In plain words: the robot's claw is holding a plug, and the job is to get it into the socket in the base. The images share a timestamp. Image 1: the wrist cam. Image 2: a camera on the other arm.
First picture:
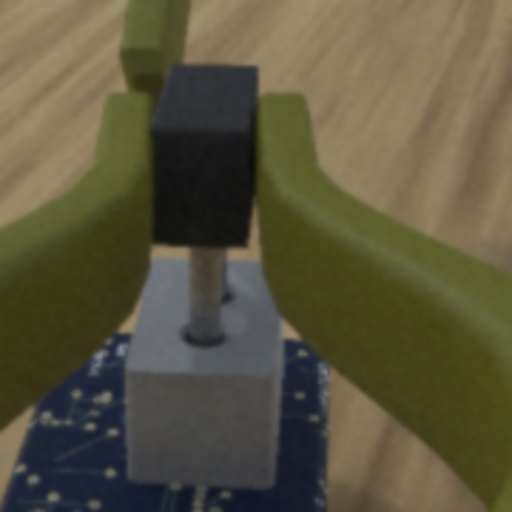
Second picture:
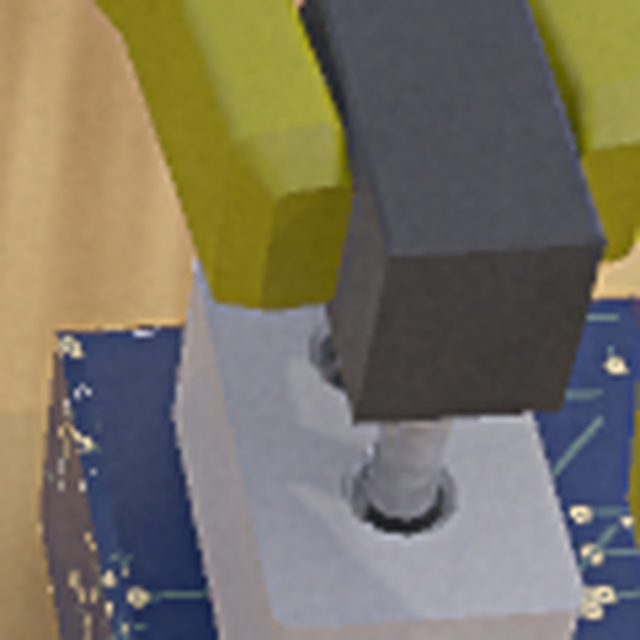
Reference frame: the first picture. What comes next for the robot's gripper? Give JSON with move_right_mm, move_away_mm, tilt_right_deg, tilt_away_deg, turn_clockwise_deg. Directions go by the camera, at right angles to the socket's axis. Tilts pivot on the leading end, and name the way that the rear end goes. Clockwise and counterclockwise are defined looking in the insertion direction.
{"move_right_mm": 0.0, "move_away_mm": -0.2, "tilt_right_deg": 0, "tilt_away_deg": 0, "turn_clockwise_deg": 0}
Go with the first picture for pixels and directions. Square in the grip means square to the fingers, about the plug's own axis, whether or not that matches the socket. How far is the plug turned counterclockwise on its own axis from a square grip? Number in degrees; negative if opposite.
-5
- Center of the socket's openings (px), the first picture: (209, 312)
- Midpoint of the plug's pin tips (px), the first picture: (209, 310)
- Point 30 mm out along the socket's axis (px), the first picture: (206, 32)
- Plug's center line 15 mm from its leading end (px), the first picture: (208, 174)
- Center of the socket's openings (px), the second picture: (381, 421)
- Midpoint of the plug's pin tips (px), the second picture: (382, 422)
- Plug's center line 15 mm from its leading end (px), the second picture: (425, 219)
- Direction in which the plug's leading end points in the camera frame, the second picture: [0.05, 0.68, 0.73]
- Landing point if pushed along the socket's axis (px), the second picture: (381, 424)
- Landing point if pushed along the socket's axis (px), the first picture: (209, 311)
